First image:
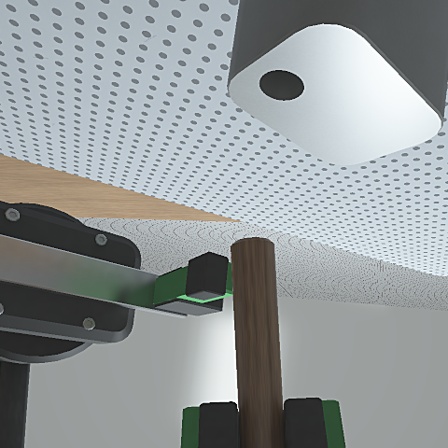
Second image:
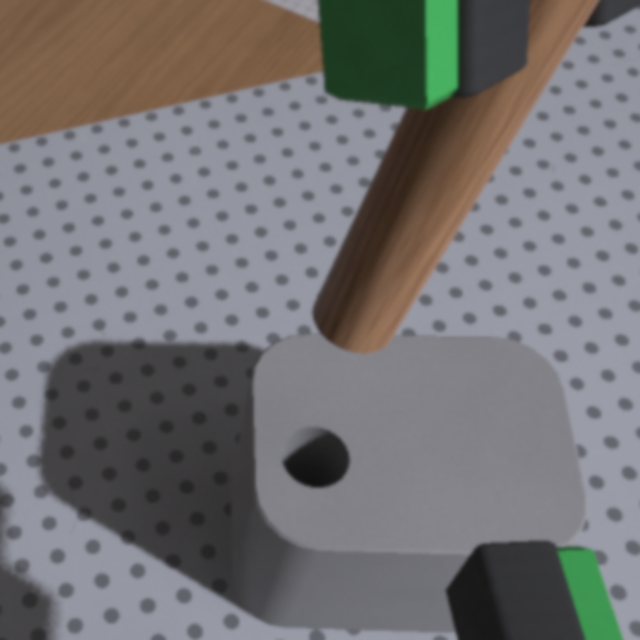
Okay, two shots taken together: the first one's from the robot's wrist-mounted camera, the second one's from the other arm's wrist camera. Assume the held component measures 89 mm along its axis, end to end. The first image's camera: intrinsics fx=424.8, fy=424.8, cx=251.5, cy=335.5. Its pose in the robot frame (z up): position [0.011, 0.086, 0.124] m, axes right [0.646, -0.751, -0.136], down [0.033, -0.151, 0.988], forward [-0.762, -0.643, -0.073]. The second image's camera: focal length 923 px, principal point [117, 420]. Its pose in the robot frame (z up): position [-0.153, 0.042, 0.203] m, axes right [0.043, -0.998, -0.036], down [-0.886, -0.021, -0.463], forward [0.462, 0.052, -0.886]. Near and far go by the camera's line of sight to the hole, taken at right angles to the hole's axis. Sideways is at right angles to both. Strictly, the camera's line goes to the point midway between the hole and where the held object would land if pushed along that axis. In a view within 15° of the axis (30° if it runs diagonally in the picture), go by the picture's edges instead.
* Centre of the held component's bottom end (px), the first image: [252, 242]
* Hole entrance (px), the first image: [281, 86]
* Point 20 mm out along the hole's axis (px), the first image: [272, 153]
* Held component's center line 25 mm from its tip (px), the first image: [257, 333]
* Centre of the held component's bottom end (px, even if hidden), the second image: [350, 324]
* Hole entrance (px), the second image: [315, 457]
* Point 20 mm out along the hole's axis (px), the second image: [333, 406]
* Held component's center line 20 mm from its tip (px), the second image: [404, 224]
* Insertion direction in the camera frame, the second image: [0.04, 0.46, 0.89]
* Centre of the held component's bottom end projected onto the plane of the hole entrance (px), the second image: [304, 460]
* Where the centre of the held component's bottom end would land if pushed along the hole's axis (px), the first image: [274, 83]
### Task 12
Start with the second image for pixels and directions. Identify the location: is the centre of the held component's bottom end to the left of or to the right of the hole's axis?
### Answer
Left
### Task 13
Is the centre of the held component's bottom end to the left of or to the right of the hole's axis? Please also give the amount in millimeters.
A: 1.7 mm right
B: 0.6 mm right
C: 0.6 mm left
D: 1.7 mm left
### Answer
D
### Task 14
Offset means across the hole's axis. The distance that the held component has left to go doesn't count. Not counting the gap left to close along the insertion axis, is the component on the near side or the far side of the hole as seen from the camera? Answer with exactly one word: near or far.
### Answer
near
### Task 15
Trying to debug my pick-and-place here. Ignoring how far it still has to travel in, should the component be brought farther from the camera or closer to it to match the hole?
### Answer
Farther
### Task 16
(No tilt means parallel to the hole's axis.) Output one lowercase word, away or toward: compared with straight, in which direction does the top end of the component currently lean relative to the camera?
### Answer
away
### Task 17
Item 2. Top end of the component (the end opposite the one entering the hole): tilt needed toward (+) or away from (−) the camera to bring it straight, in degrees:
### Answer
9°
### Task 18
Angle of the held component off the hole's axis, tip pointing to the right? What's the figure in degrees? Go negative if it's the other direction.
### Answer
-7
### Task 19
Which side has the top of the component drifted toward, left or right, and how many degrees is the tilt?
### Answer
Right, 7°
